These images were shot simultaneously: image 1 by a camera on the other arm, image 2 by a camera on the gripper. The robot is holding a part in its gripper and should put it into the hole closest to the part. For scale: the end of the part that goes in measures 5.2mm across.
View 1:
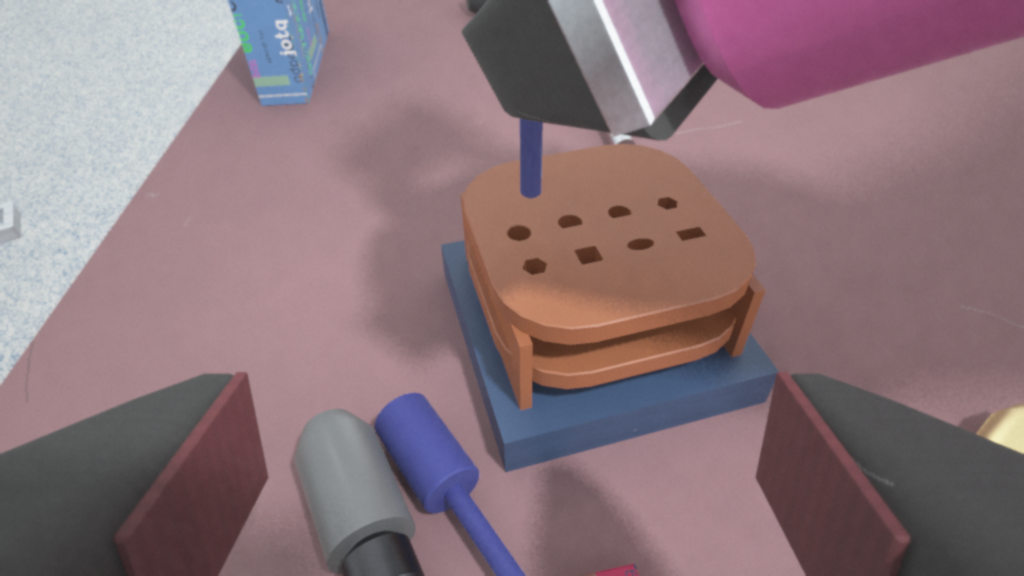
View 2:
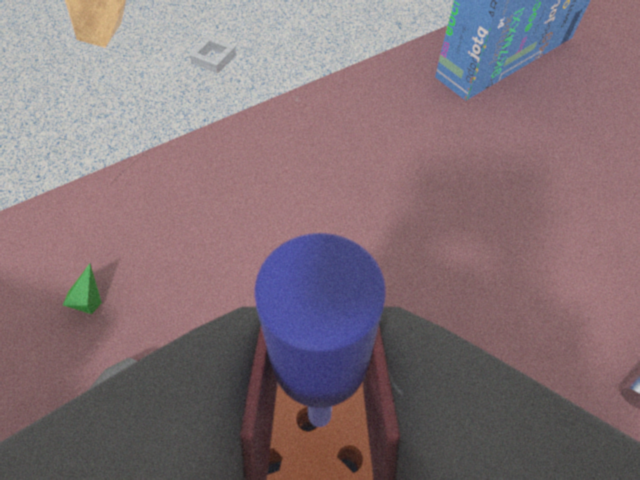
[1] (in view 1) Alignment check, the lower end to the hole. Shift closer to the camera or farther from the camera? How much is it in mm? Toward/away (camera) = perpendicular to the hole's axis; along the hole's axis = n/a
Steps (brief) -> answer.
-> View 1: lower end at (530, 193), hole at (519, 232)
View 2: lower end at (320, 415), hole at (308, 419)
Let g be the gap along the axis, d the offset away from view 1's camera, and s the offset to the right in view 1
s ≈ 2.9 mm
In view 1 it looks 9.4 mm out along the axis: 0.77 g + 0.64 d - 0.01 s = 9.4
In view 2 it looks 2.8 mm across the axis (right is positive): 0.91 d + 0.42 s = 2.8
Solving: g = 10.8 mm, d = 1.7 mm
=> Closer, 1.7 mm

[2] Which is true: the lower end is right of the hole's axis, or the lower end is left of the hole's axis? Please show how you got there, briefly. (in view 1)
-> Lower end at (530, 193), hole at (519, 232)
Gap along the axis ≈ 10.8 mm
Pushed straight in, it lands at (530, 227)
Its miss has a component of 11.3 px right
Scale that way ≈ 3.91 px/mm
Offset = 11.3 / 3.91 = 2.9 mm
=> Right

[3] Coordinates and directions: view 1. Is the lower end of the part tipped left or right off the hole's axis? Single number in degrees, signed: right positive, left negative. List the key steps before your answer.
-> Lower end at (530, 193)
10 mm back along its center line: (531, 158)
If it were straight, that would be at (531, 158)
The difference has a component of 0.0 px left
At about 4.29 px/mm, that's 0.0 / 4.29 = 0.0 mm
Its tail end leans asin(0.0 / 10) = 0° that way
=> 0
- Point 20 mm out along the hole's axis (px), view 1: (518, 165)
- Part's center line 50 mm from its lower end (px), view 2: (320, 336)
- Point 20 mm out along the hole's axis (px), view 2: (306, 398)
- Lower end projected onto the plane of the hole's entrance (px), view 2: (320, 425)
